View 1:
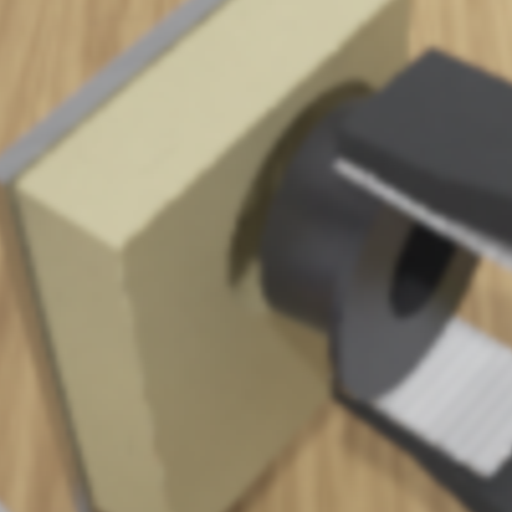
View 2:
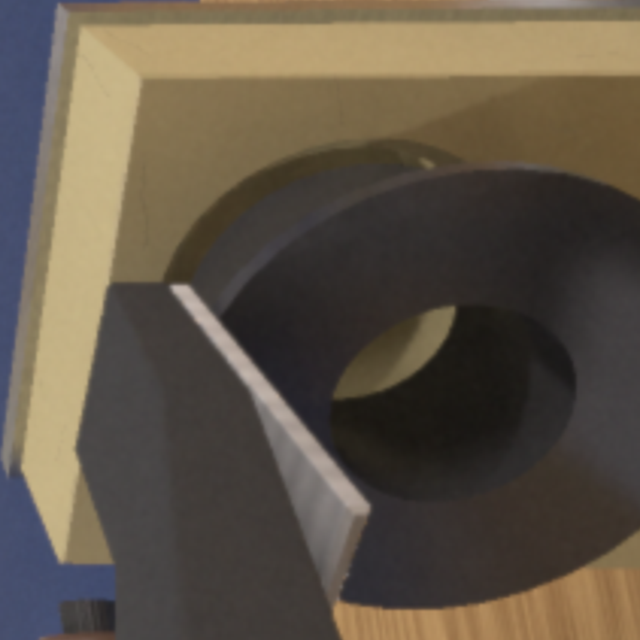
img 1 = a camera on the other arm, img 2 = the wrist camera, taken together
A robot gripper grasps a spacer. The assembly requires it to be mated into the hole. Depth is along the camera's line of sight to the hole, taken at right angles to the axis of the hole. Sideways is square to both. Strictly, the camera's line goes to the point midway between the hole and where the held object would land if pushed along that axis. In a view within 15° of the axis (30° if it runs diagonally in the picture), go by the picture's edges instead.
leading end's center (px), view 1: (326,207)
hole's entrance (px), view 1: (309,198)
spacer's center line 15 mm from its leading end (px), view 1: (405,242)
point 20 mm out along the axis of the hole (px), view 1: (410,253)
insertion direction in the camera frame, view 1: [-0.84, -0.40, 0.37]
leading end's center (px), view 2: (350,314)
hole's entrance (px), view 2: (334,299)
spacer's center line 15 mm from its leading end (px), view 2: (426,383)
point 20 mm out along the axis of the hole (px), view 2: (440,400)
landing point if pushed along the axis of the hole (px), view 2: (334,298)
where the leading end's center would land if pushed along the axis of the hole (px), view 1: (309,198)

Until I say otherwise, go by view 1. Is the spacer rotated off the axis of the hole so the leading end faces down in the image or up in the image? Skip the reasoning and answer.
down

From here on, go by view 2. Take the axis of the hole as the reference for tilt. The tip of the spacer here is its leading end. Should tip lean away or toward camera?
toward

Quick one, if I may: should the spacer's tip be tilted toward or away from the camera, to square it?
Toward
